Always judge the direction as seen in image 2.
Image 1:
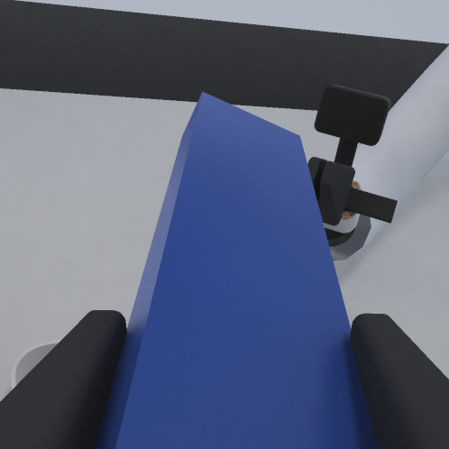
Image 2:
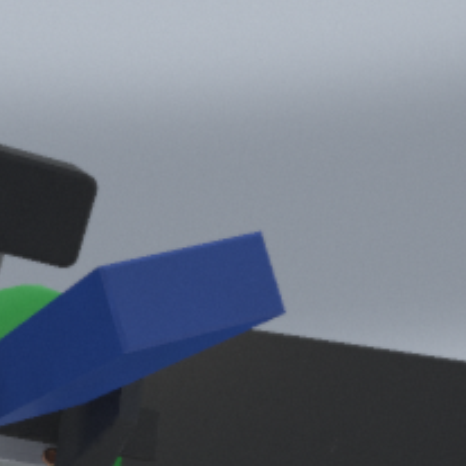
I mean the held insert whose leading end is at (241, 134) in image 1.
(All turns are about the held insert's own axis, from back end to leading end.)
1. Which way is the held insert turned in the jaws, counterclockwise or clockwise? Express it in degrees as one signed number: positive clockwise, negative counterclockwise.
-25
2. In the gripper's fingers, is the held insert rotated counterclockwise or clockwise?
Counterclockwise
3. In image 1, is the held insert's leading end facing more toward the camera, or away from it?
Away
